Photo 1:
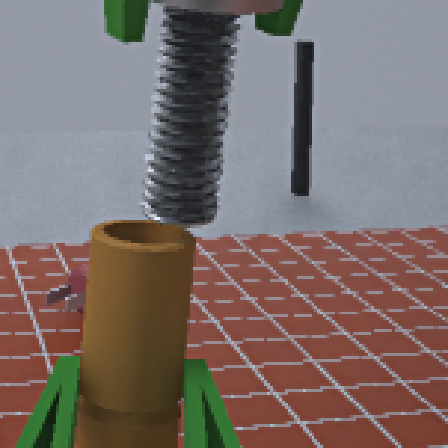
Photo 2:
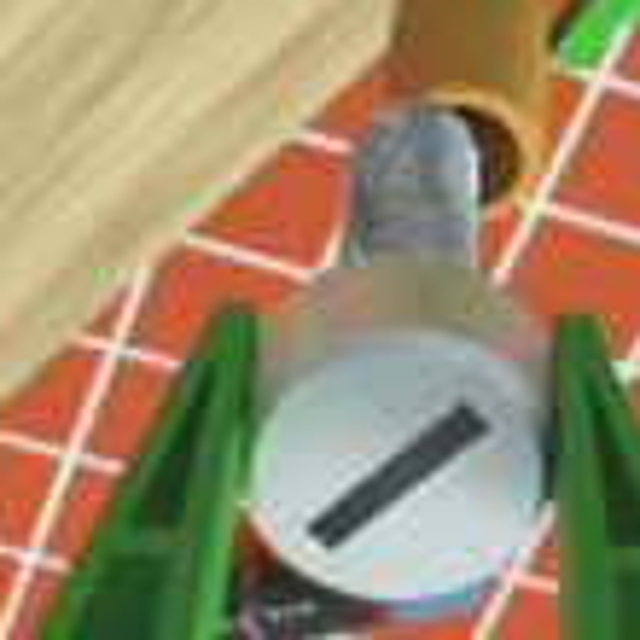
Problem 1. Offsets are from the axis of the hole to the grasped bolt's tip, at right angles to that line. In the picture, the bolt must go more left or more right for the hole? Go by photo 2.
More right
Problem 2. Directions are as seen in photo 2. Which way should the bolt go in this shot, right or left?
It should go right.
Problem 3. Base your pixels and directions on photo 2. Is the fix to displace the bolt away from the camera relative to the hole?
Yes
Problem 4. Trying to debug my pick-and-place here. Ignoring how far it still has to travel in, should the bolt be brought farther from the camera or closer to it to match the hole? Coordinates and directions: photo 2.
Farther
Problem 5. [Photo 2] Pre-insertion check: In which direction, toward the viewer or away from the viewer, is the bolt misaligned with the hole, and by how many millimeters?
Toward the viewer, 2.4 mm
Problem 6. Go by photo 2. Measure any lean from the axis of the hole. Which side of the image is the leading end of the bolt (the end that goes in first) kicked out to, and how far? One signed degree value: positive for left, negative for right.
2.8°
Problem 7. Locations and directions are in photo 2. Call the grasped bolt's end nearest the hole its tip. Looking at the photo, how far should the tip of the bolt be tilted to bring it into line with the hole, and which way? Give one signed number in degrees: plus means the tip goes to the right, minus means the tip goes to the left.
2.8°
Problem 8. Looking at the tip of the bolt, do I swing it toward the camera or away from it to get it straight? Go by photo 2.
Toward
